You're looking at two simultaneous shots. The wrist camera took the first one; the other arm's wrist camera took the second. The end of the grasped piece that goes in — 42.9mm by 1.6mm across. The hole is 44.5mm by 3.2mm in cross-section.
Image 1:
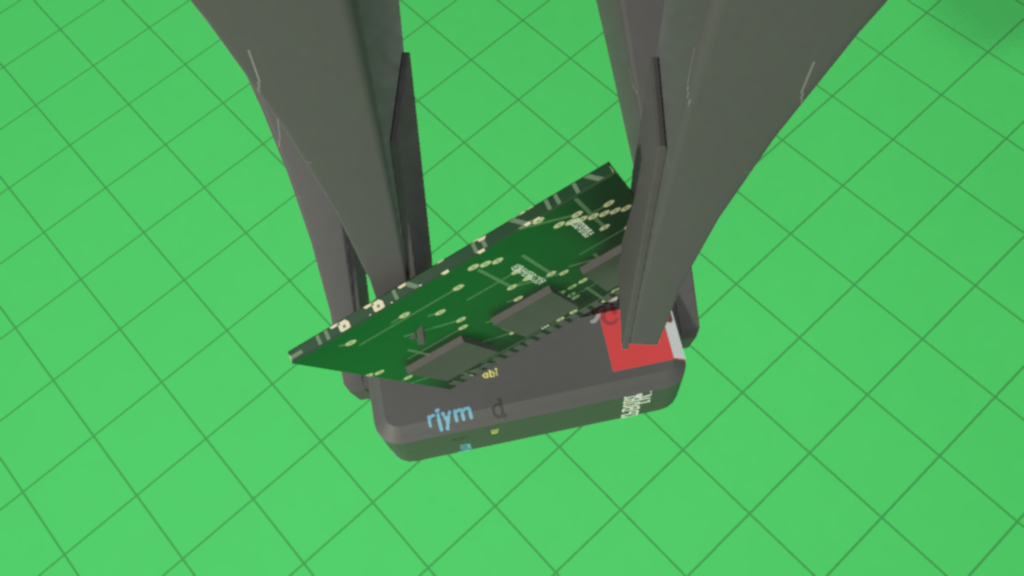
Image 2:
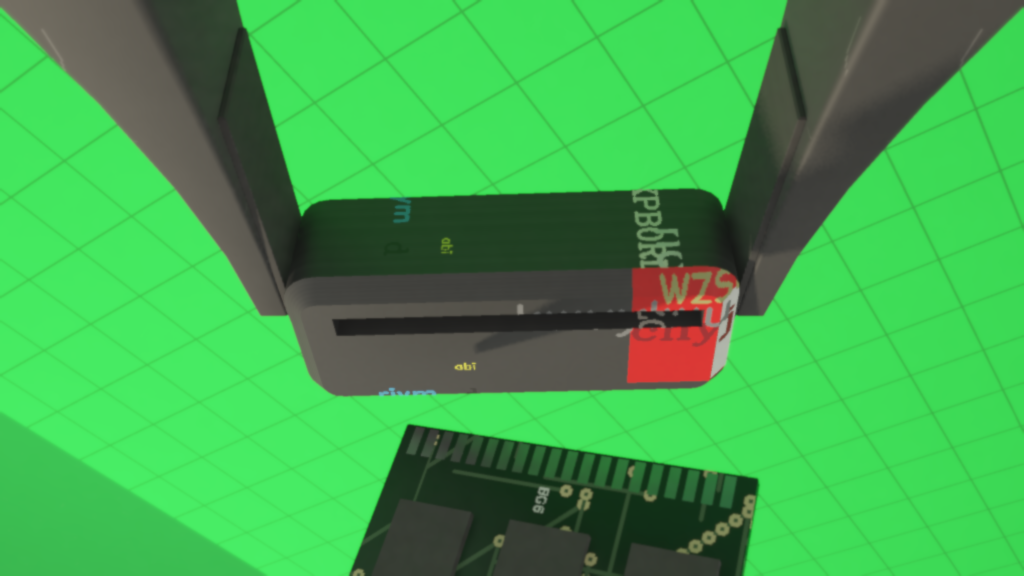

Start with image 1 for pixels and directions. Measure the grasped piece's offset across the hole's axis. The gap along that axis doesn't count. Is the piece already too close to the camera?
Yes
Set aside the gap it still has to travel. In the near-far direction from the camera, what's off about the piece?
It's too near the camera.
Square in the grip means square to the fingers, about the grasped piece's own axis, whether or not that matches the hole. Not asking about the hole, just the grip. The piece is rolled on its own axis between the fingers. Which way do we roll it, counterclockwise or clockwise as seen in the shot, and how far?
Clockwise, 28°
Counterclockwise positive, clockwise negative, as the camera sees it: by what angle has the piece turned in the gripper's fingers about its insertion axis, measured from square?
28°
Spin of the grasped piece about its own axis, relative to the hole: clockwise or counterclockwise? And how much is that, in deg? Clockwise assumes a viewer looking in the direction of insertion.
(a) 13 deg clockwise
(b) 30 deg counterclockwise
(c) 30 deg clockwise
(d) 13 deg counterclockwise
d
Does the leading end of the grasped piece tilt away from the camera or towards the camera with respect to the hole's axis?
Away
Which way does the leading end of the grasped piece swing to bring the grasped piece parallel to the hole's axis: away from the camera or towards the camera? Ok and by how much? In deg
12 deg towards
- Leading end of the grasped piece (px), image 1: (561, 322)
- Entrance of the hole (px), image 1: (520, 321)
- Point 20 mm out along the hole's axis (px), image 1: (513, 275)
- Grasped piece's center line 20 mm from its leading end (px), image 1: (523, 304)
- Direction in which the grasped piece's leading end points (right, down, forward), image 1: [0.31, 0.16, 0.94]
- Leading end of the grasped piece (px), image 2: (571, 450)
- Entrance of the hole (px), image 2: (517, 323)
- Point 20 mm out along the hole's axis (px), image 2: (516, 466)
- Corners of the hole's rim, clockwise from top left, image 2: (331, 319), (704, 309), (702, 326), (336, 336)
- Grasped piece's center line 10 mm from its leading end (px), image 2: (548, 532)
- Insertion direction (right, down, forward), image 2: [0.01, -0.74, 0.67]
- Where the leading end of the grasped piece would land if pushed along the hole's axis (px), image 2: (567, 357)
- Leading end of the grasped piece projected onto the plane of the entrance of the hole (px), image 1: (562, 350)
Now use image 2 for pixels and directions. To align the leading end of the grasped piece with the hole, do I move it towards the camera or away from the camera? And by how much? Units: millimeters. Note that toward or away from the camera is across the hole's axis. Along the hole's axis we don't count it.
6.8 mm towards
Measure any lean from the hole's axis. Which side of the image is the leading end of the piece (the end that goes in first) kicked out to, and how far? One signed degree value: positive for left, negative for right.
-17°
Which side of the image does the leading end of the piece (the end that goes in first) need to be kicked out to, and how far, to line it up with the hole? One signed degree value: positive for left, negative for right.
17°
